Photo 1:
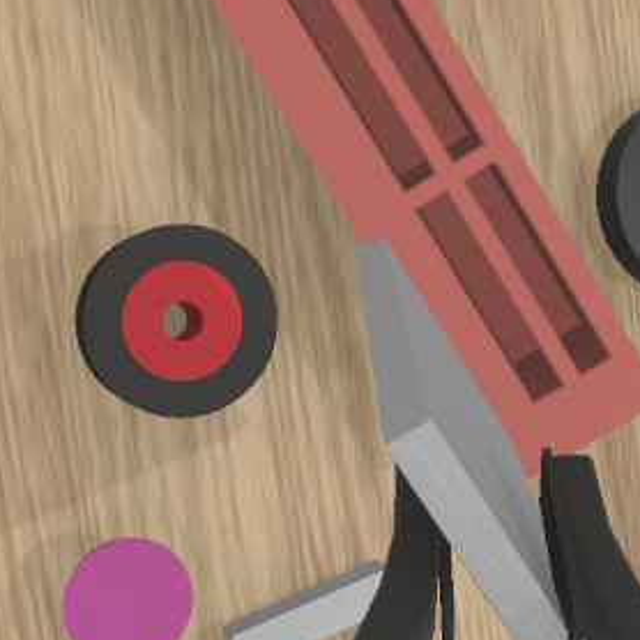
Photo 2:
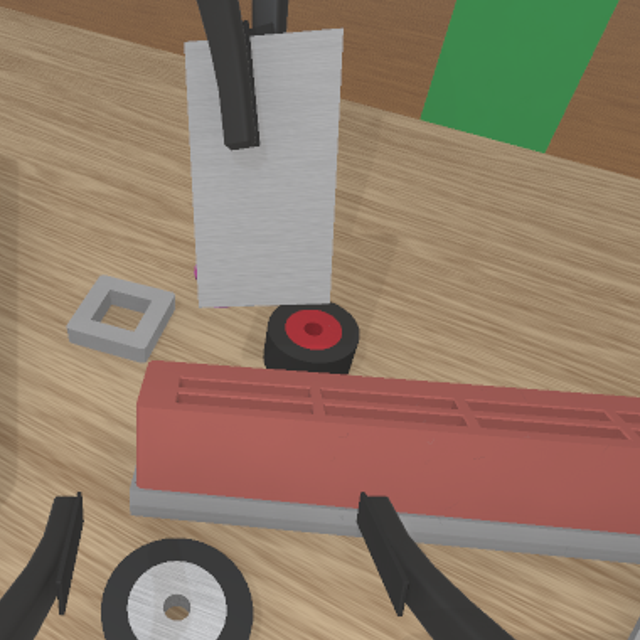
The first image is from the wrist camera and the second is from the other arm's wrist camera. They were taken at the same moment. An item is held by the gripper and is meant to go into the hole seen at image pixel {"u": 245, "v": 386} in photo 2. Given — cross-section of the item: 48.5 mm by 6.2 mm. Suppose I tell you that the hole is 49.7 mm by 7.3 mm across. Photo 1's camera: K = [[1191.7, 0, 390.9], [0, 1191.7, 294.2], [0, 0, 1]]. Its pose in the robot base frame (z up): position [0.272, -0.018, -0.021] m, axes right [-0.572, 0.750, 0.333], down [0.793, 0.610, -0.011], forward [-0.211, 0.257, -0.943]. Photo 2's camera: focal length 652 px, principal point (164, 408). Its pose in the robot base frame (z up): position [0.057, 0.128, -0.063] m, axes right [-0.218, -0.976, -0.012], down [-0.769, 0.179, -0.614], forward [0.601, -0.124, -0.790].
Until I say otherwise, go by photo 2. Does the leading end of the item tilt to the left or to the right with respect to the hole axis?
right
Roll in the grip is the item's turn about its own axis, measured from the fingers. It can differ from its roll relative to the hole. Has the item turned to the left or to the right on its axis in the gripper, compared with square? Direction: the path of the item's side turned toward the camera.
right
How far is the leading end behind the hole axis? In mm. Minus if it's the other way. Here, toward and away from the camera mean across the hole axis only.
+13.7
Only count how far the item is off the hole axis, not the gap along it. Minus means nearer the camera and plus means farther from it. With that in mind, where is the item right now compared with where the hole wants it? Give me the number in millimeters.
+13.7 mm
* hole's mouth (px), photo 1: (490, 299)
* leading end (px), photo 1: (434, 348)
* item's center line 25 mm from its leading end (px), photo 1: (449, 396)
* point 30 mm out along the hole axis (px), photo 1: (507, 330)
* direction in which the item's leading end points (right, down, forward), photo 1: [-0.07, -0.29, 0.96]
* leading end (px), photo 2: (263, 303)
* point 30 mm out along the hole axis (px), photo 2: (252, 314)
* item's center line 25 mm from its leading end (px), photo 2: (263, 237)
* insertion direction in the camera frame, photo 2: [-0.03, 0.86, 0.51]
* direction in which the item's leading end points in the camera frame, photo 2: [0.08, 0.87, 0.49]
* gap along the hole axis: 29.3 mm
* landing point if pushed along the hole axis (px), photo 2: (255, 371)
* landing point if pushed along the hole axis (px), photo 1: (426, 316)
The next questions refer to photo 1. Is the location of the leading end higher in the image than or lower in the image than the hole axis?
lower
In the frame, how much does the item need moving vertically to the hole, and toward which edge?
3.6 mm, toward the top edge
